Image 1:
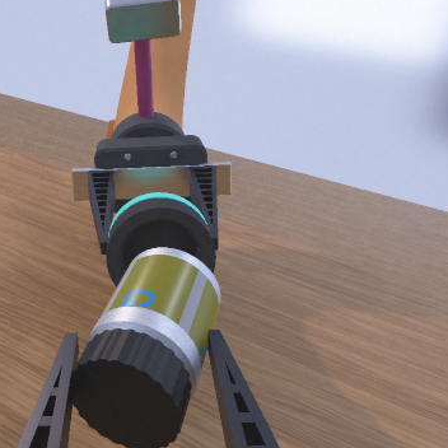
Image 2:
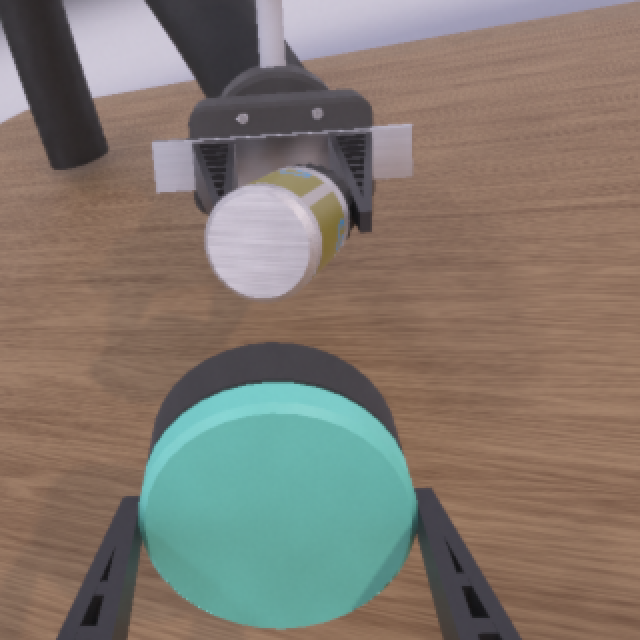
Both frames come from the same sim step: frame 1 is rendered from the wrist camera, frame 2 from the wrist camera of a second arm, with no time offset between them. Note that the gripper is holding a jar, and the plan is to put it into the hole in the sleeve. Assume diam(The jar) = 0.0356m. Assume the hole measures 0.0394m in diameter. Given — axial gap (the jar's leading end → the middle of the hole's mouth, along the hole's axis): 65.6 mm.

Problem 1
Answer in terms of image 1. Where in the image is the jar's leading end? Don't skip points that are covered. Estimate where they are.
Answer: [173, 285]
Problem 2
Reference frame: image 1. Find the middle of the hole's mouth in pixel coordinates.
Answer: [161, 259]
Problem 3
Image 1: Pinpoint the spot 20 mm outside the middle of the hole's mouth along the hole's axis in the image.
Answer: [163, 278]
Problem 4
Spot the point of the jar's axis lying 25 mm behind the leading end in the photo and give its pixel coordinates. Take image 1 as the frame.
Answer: [153, 332]
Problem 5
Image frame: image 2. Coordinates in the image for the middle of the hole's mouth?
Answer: [273, 450]
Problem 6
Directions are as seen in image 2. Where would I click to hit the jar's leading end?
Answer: [257, 246]
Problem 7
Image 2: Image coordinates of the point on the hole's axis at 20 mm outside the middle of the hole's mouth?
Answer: [271, 400]
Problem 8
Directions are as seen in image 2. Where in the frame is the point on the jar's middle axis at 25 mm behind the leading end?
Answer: [283, 228]
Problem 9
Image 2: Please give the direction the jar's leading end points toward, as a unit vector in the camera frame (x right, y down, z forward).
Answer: [-0.38, 0.18, -0.91]
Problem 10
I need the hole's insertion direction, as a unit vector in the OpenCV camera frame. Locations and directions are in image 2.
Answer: [-0.03, 0.33, -0.94]
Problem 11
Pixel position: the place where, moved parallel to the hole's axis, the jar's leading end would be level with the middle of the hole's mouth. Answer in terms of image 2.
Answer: [260, 364]
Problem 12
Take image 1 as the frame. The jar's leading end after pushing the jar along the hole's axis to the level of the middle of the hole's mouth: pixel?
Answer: [163, 217]
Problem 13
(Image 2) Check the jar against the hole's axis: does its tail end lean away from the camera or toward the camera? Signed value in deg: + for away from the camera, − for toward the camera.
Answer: 9
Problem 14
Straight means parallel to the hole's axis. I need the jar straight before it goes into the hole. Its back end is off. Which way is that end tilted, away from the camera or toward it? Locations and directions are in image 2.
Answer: Away from the camera.
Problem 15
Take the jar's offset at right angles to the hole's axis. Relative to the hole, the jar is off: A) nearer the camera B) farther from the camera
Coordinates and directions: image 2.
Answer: A
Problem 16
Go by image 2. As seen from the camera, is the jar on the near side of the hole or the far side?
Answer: near
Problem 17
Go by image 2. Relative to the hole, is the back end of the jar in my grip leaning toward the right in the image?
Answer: Yes
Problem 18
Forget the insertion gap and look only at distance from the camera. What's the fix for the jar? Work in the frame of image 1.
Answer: Move it away from the camera.
